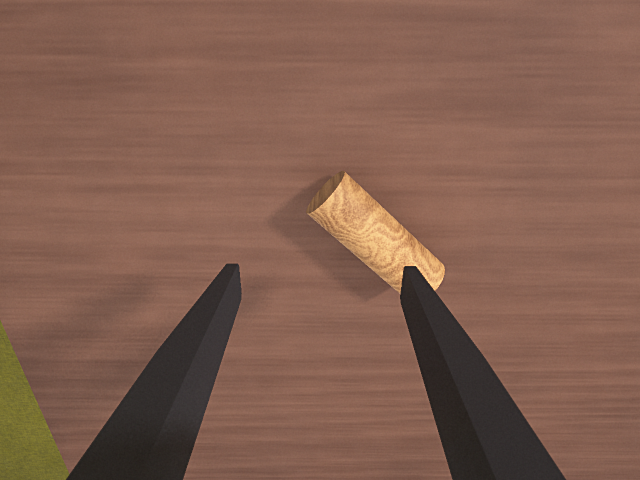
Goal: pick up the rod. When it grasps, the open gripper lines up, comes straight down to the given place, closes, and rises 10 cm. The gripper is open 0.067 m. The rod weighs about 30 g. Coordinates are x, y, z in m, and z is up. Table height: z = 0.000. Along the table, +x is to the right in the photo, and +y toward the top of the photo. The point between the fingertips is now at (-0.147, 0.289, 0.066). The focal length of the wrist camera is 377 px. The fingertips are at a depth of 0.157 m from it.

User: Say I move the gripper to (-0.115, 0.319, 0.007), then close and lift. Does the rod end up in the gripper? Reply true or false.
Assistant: false

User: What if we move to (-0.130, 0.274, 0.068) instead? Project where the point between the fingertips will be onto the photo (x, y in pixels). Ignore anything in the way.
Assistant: (361, 313)

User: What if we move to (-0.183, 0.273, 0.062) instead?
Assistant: (240, 307)
